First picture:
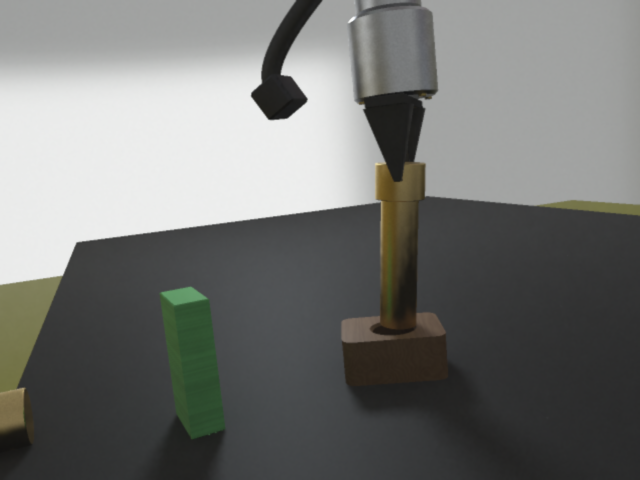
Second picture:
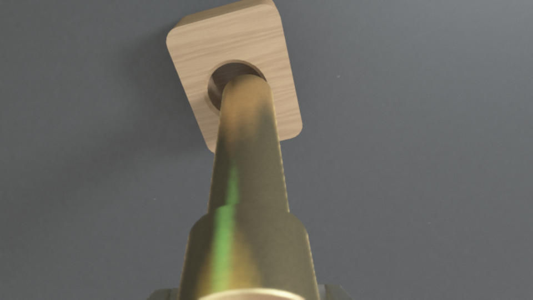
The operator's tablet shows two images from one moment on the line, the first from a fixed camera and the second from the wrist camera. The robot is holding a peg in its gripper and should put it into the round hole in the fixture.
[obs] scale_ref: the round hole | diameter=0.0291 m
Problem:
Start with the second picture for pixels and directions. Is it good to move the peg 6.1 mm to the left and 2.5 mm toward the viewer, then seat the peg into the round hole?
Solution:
Not yet. Swing the peg's rear end 4.6° toward the viewer, pivoting on its tip. Then make that move, and slide it straight in.
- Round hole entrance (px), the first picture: (393, 327)
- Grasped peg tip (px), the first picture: (398, 323)
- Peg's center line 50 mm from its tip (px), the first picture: (399, 254)
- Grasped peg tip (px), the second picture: (247, 98)
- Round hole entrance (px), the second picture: (236, 92)
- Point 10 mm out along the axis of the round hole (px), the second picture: (235, 99)
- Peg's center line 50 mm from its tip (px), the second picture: (248, 158)
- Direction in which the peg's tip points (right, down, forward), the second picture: [-0.05, -0.60, 0.80]
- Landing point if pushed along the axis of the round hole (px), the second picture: (247, 97)
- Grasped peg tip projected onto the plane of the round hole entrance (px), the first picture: (398, 324)
